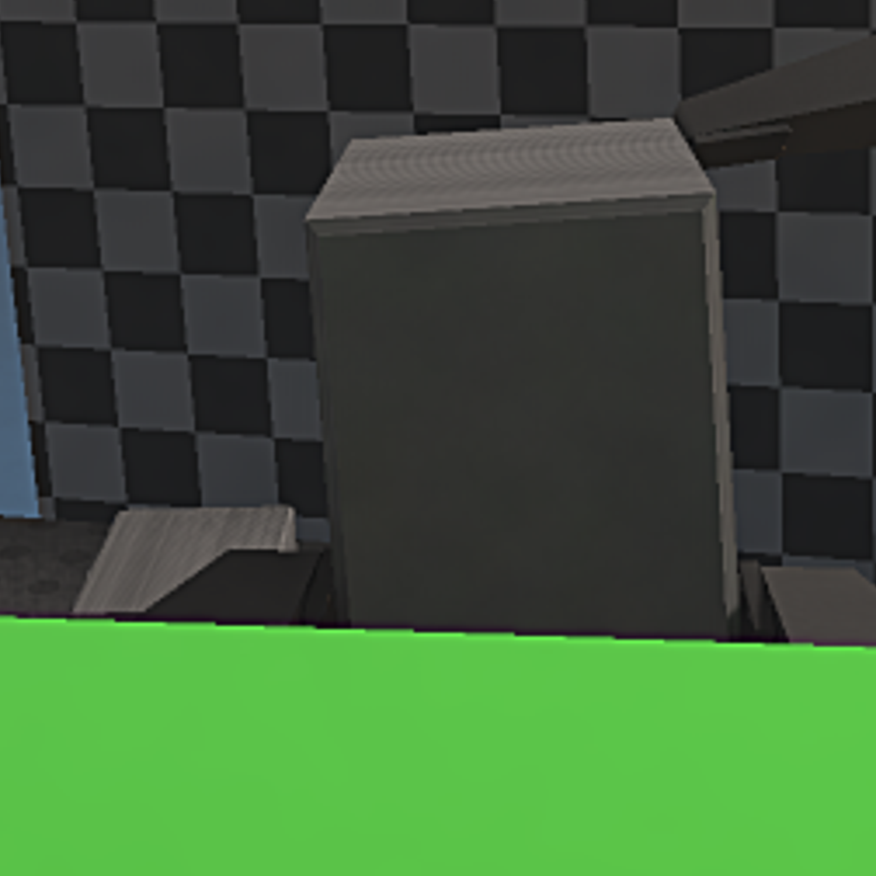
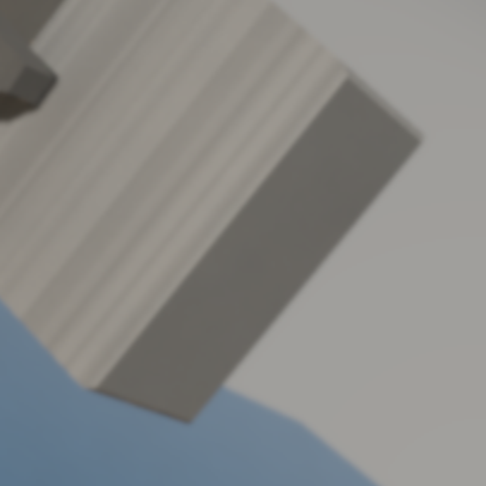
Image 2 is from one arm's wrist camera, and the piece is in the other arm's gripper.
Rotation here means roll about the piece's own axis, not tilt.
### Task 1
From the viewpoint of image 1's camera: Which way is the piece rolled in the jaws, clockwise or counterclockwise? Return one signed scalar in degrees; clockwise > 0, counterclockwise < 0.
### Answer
-5.2

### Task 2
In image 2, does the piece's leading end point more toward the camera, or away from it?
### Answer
toward
